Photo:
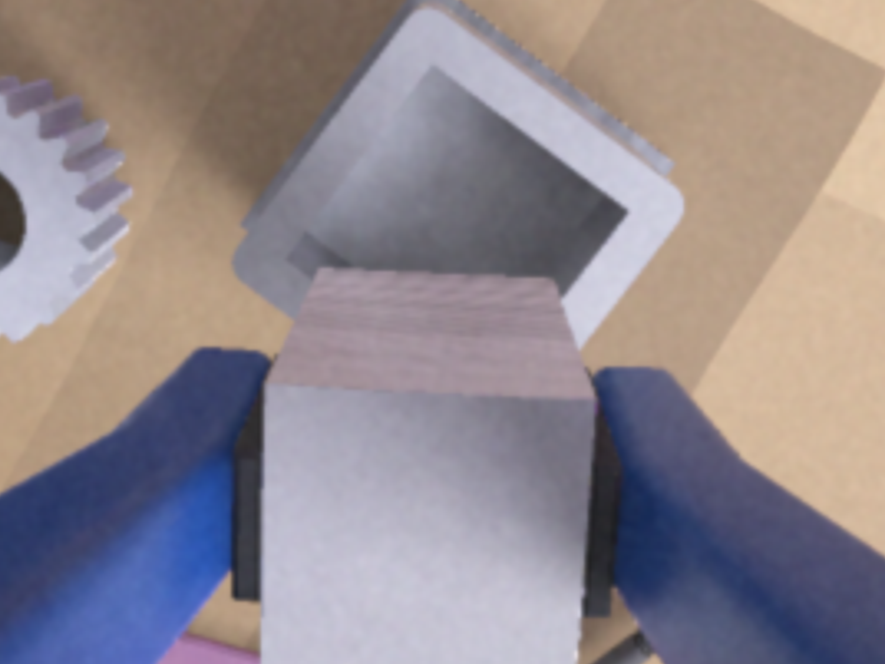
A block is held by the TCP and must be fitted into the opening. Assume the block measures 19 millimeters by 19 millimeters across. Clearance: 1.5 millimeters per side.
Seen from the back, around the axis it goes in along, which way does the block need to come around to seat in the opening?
Clockwise
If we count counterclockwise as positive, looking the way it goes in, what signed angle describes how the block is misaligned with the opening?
34°
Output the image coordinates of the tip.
[431, 386]
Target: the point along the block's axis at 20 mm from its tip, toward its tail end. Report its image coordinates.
[427, 461]
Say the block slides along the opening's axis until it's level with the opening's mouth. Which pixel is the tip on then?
[432, 350]
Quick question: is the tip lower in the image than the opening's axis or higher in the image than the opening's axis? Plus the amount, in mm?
lower, 10.5 mm
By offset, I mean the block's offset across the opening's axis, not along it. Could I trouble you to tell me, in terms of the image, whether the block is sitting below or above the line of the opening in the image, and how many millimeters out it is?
Below, 10.5 mm
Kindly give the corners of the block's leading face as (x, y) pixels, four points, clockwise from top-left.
[319, 267], [553, 278], [540, 498], [313, 487]
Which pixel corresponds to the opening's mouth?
[457, 236]
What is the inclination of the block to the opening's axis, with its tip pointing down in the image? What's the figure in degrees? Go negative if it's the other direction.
1
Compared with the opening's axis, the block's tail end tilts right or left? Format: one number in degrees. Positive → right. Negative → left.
0
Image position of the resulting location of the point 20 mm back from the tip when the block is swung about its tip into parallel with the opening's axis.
[427, 467]
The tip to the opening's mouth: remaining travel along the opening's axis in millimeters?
Can't tell exactly when looking along the axis: about 4 to 18 mm. A look from the side would settle it.
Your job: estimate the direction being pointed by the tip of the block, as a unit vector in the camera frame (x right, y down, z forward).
[-0.01, -0.03, 1.00]
